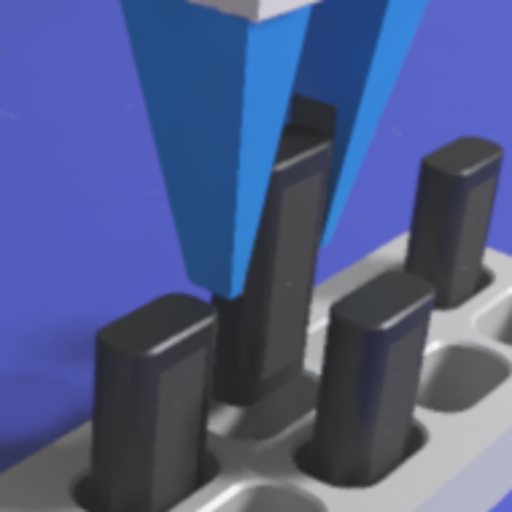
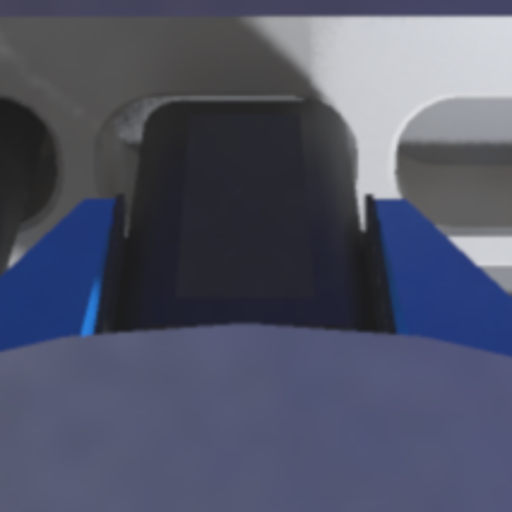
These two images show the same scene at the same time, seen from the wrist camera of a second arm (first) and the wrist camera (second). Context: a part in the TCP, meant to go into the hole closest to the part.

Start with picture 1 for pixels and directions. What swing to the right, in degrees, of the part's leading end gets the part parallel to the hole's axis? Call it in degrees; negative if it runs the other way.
0
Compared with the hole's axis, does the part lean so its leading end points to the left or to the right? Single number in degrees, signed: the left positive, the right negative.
0
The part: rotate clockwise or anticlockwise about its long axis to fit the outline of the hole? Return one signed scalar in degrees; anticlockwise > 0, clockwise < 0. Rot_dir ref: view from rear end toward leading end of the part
0
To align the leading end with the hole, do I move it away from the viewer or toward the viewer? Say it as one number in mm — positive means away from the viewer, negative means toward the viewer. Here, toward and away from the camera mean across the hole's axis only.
-4.0
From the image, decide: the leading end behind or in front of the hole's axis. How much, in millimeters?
Behind, 4.0 mm
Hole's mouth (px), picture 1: x=262, y=399
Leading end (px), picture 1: x=254, y=379
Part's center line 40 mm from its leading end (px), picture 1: x=274, y=191
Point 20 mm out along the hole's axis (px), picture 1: x=272, y=308
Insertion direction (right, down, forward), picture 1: [-0.10, 0.83, 0.55]
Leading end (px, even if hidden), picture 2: x=245, y=143
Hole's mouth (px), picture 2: x=225, y=166
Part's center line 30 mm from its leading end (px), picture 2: x=245, y=274
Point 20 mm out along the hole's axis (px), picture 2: x=223, y=249
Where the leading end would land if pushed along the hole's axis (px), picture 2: x=245, y=136
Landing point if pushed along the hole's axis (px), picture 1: x=253, y=387
